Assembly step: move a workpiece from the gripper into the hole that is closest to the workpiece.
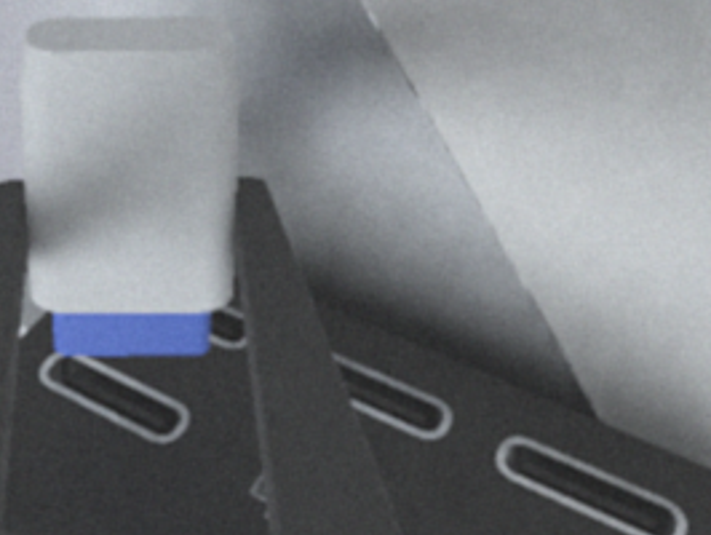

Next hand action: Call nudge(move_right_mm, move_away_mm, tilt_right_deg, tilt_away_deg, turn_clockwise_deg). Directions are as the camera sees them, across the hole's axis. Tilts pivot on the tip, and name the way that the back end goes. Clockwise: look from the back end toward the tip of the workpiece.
nudge(-2.9, 4.5, 0, -1, 33)
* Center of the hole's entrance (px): [112, 394]
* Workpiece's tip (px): [132, 342]
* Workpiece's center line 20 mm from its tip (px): [130, 227]
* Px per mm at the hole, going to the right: 6.7
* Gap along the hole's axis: 14.7 mm
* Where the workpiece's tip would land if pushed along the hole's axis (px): [133, 418]
